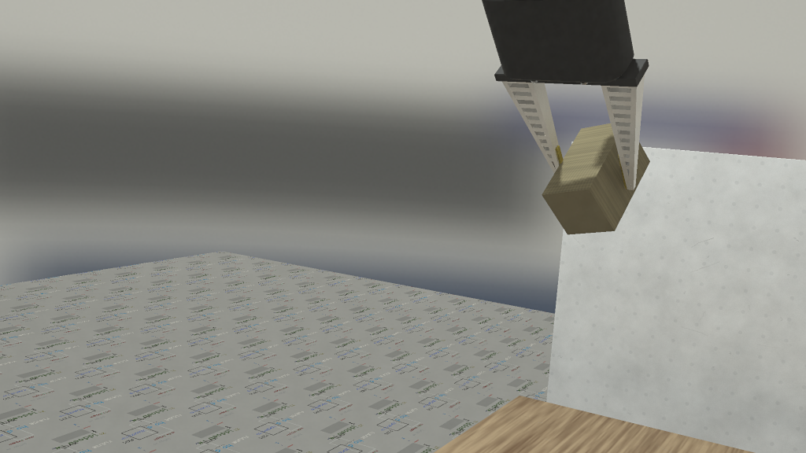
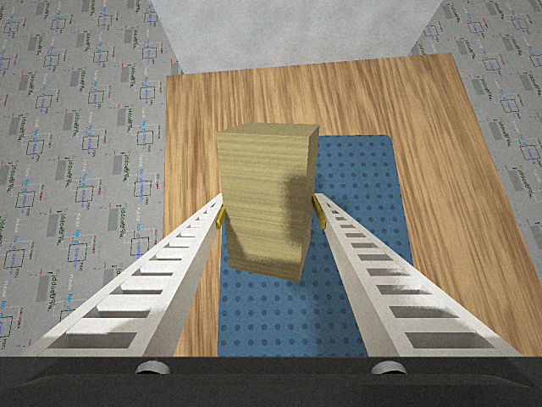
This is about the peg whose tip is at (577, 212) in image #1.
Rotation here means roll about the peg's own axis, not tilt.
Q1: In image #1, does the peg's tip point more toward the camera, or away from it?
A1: Toward

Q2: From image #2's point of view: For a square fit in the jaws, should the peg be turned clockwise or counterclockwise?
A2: Counterclockwise

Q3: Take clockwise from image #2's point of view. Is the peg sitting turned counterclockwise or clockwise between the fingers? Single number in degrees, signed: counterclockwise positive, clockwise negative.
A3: -17

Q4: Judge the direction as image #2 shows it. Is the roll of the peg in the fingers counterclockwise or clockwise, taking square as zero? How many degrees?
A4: 17° clockwise

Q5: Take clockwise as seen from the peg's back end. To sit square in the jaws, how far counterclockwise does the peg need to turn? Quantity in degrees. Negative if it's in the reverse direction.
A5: +17
